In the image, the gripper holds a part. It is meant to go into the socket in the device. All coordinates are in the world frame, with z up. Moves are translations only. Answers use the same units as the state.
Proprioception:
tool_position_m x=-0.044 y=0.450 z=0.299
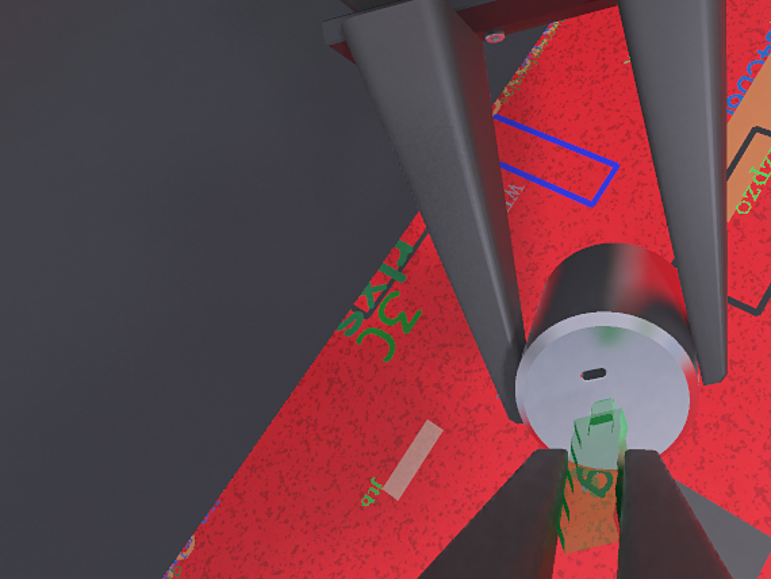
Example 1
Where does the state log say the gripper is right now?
x=-0.044 y=0.450 z=0.299
